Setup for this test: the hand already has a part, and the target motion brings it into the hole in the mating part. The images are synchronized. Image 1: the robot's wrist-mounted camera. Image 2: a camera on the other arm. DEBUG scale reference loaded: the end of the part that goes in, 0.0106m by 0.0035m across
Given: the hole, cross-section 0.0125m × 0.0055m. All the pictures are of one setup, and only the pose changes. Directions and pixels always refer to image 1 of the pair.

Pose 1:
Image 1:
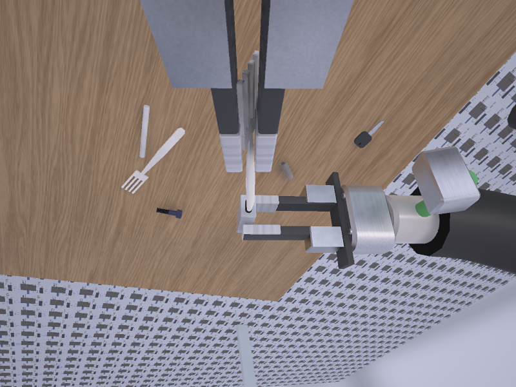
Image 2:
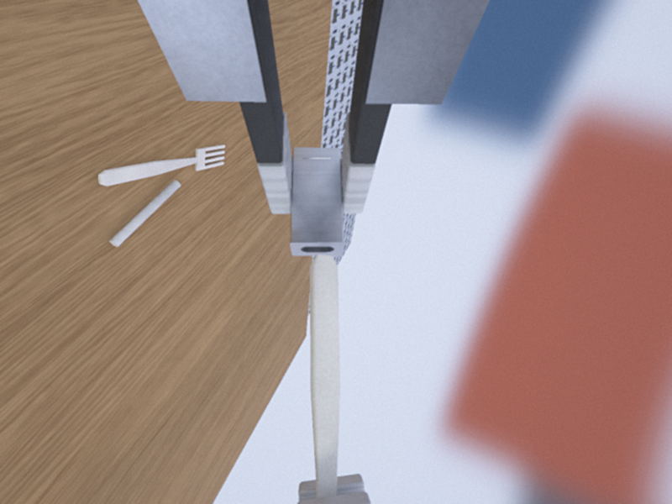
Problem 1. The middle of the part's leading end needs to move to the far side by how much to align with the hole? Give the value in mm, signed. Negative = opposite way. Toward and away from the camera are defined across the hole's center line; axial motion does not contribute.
1.9
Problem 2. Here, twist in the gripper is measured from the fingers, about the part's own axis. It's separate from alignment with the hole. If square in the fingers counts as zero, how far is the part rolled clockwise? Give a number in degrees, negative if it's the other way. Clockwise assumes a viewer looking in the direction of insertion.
21
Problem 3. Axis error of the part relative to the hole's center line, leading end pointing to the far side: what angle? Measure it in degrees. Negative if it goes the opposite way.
2
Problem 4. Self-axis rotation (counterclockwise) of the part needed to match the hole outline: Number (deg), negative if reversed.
21

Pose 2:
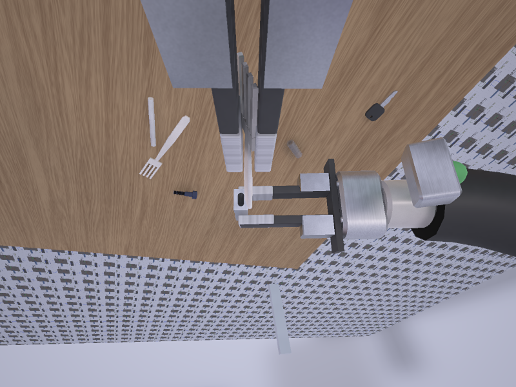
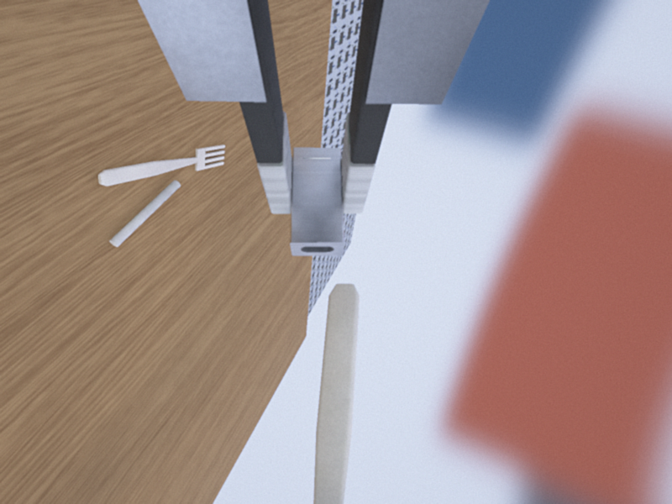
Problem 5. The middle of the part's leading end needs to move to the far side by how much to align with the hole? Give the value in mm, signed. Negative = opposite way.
9.6
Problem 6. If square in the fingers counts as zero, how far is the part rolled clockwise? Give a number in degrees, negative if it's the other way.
-18
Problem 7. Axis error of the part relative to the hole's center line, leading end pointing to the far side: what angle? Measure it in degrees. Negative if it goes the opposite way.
-6
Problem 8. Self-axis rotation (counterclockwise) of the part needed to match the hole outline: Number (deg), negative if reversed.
-18

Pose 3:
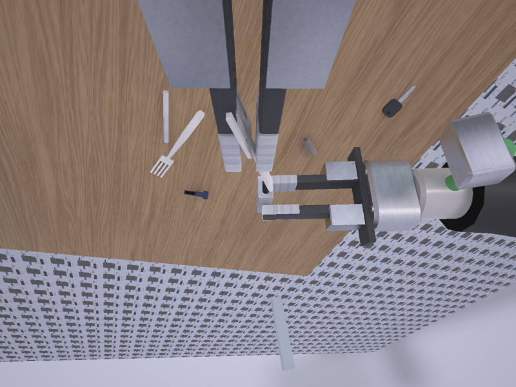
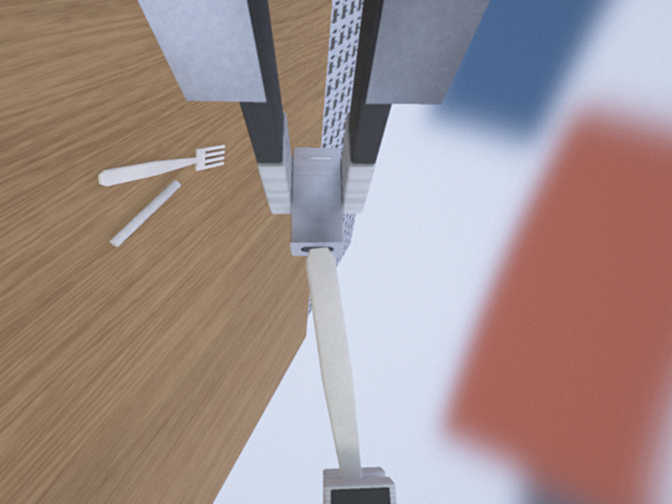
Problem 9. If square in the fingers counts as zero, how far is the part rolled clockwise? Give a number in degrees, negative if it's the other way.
-1
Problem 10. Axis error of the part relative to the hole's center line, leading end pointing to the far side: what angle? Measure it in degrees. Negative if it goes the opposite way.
10
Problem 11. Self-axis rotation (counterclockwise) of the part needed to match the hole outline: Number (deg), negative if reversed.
0

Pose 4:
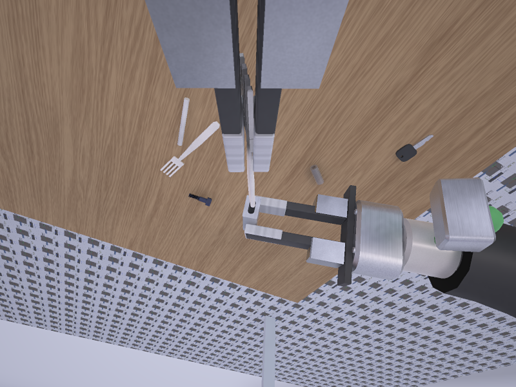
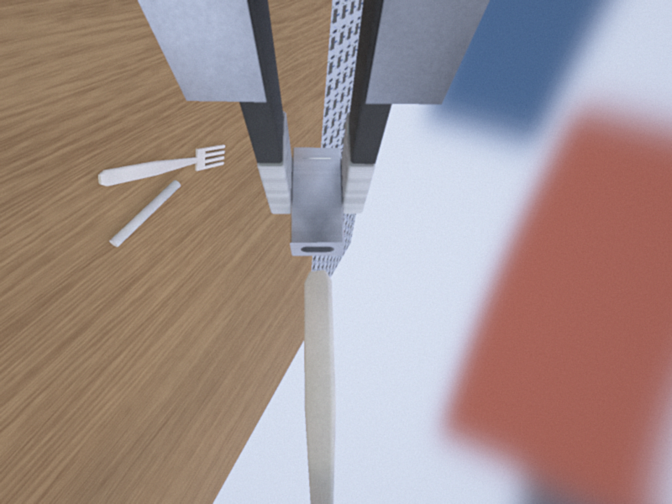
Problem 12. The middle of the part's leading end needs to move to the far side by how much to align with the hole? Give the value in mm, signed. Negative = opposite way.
0.0
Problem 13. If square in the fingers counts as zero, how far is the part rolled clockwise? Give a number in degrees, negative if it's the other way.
-10
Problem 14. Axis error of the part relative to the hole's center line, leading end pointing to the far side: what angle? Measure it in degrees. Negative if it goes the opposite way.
0
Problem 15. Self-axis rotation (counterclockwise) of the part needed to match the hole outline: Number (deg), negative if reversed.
-22
